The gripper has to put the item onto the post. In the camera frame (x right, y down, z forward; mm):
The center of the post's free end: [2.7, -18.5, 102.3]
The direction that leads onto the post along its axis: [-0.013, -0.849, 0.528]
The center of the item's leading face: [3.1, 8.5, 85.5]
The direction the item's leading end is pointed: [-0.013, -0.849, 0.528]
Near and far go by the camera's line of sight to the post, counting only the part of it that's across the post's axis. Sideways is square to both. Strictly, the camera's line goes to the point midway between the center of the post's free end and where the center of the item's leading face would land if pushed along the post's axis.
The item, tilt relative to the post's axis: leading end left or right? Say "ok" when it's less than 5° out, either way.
ok

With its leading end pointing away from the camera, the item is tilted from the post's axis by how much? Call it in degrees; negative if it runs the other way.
0.0

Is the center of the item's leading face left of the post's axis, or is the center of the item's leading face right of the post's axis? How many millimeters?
0.0 mm
